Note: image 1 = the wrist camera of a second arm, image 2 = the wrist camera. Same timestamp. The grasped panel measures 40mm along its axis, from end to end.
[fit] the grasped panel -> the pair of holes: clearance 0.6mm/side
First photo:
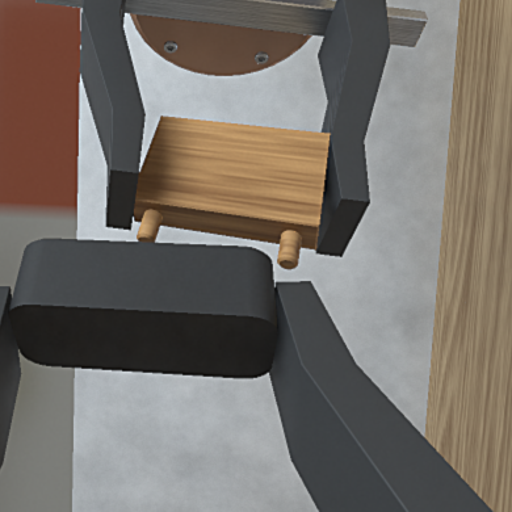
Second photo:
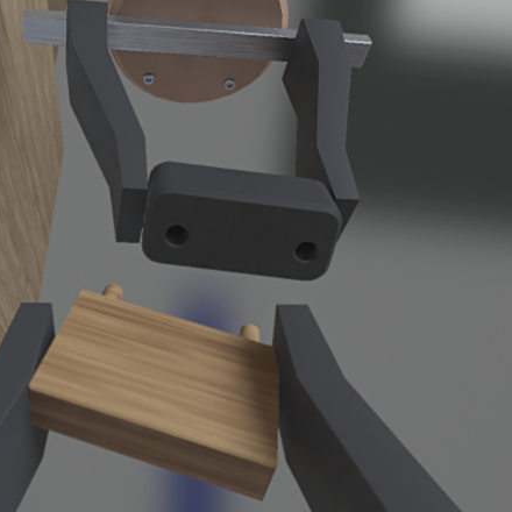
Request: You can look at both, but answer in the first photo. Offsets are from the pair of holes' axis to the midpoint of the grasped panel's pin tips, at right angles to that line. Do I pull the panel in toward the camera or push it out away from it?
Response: Pull it in toward the camera, 10.8 mm.
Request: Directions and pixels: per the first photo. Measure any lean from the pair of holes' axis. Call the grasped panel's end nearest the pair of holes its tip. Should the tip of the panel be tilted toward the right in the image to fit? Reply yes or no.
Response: yes
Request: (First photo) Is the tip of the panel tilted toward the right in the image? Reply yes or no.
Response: no
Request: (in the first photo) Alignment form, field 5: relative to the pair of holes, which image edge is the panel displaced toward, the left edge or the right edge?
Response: Right edge
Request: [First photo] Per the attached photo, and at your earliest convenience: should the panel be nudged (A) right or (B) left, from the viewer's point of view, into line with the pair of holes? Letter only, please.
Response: B
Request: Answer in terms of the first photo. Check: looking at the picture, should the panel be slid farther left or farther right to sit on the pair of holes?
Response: Farther left
